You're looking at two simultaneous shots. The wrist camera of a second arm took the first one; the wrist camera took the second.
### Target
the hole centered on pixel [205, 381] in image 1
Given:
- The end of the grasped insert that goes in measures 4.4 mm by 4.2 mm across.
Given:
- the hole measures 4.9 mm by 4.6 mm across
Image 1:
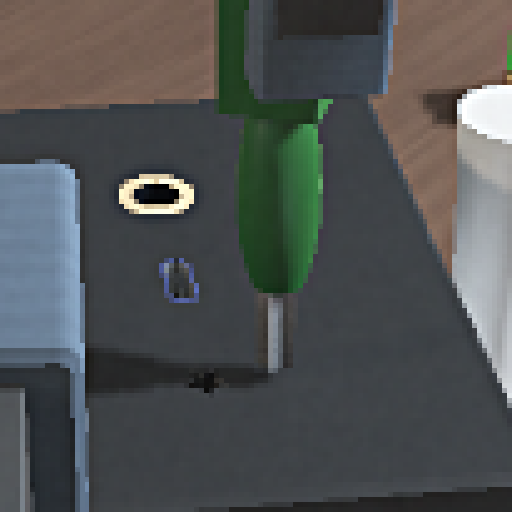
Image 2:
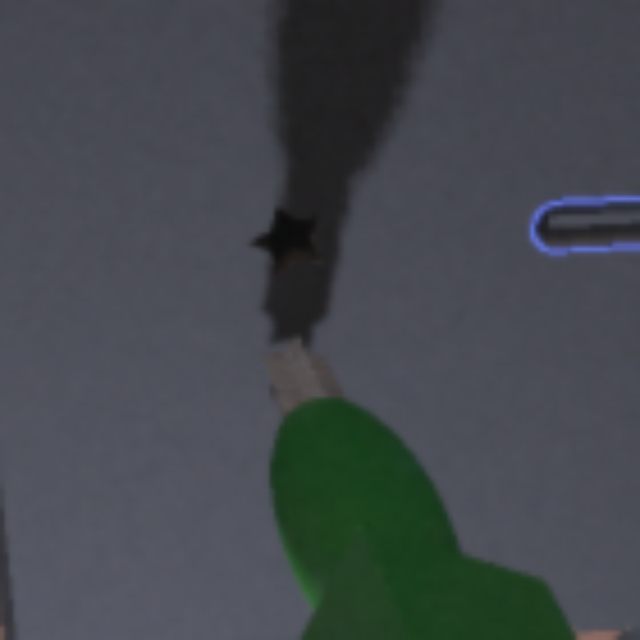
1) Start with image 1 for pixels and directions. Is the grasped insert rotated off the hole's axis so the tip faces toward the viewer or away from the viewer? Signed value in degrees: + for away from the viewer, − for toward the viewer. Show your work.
If it were straight, the grasped insert would be seen about 55° from end-on
It's seen about 59° from end-on
Its rear end leans 59 - 55 = 4° away from the viewer, so its tip points toward the viewer
=> -4
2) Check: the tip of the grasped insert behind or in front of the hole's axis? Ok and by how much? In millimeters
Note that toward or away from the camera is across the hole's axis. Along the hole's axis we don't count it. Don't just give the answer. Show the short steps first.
Image 1: tip at (276, 363), hole at (205, 381)
Image 2: tip at (292, 365), hole at (288, 240)
Let g be the gap along the axis, d the offset away from image 1's camera, and s the offset to the right in image 1
s ≈ 7.8 mm
In image 1 it looks 2.3 mm out along the axis: 0.81 g + 0.58 d - 0.01 s = 2.3
In image 2 it looks -1.9 mm across the axis (right is positive): 0.91 d - 0.43 s = -1.9
Solving: g = 1.8 mm, d = 1.6 mm
=> behind, 1.6 mm
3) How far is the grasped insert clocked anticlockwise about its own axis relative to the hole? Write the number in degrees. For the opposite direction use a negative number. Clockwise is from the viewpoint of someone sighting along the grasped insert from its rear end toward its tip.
-25
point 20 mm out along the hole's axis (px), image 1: (210, 229)
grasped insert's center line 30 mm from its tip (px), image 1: (279, 118)
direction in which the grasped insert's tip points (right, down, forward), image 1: [0.02, 0.88, 0.47]
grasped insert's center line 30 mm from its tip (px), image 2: (400, 610)
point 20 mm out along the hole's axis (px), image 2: (328, 388)
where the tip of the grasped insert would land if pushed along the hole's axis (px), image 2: (289, 352)
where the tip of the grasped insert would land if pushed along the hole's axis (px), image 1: (275, 376)
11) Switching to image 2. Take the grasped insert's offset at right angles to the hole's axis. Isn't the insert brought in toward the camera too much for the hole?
No
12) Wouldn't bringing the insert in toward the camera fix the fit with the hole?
Yes
